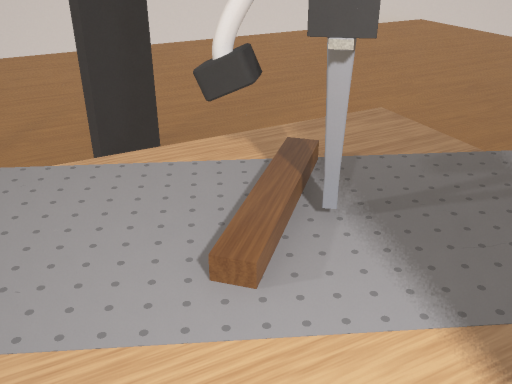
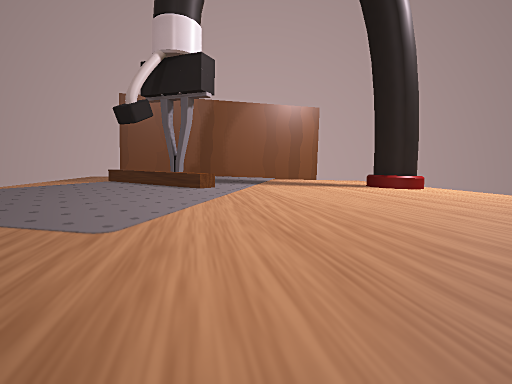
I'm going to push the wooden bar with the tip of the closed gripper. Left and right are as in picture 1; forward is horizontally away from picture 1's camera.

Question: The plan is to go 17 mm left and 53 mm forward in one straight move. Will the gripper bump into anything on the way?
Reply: Yes
